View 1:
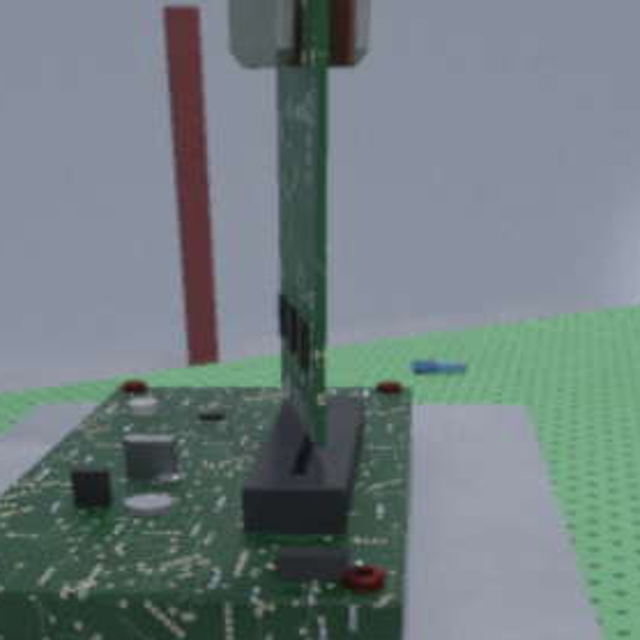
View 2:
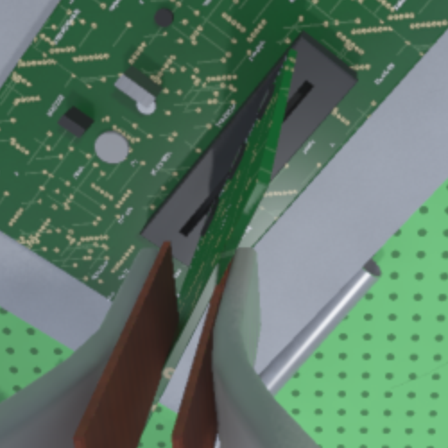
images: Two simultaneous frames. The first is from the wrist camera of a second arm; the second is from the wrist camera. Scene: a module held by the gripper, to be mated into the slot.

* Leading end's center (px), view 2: (248, 143)
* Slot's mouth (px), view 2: (243, 161)
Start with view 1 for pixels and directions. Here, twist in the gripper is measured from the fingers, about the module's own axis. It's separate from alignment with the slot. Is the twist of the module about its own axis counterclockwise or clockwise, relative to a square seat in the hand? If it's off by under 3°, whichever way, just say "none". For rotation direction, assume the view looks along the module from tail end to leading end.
Clockwise
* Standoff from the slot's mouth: 2.4 mm
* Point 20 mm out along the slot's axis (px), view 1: (309, 308)
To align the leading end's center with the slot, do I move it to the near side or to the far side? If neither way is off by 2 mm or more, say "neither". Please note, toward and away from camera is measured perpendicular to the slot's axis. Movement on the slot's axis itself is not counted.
Near side
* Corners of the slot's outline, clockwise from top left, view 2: (306, 79), (314, 86), (186, 237), (178, 231)
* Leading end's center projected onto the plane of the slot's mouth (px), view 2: (249, 139)
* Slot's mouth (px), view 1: (311, 435)
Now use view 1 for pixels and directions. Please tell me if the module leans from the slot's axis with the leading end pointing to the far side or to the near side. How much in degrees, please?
0°
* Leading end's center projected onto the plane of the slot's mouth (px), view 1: (301, 427)
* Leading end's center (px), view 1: (301, 413)
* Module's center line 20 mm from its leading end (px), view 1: (300, 287)
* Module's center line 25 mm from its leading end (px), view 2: (230, 199)
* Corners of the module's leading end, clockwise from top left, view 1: (281, 385), (289, 385), (325, 447), (315, 448)
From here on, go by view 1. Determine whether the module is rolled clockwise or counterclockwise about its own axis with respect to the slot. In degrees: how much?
13° counterclockwise
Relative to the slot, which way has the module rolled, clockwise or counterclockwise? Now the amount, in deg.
13° counterclockwise
